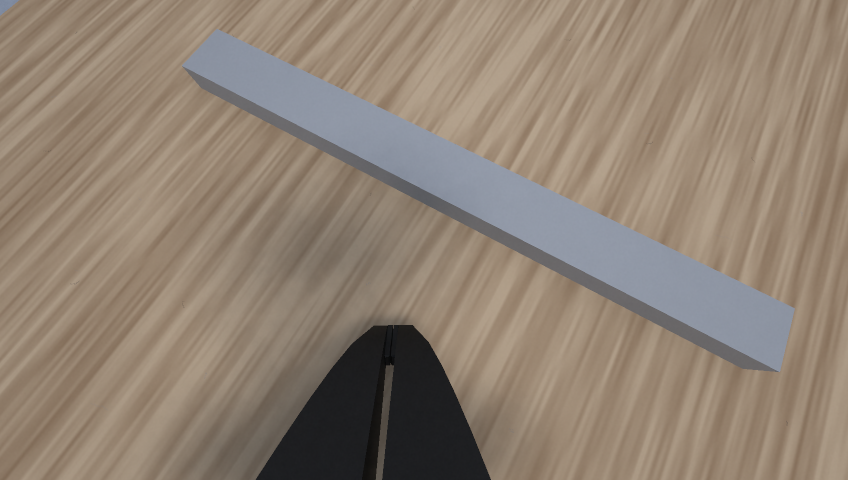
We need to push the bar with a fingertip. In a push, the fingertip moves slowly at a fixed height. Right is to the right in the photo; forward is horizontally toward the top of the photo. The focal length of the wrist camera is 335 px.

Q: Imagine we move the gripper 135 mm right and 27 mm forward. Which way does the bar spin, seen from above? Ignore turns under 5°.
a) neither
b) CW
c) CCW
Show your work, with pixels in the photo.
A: The push goes from (393, 329) to (762, 253).
In the photo, it goes mostly right.
The center of mass is at (453, 181).
The push's line passes below the center of mass.
Pushing right, below the center of mass, turns it counterclockwise.
Answer: c
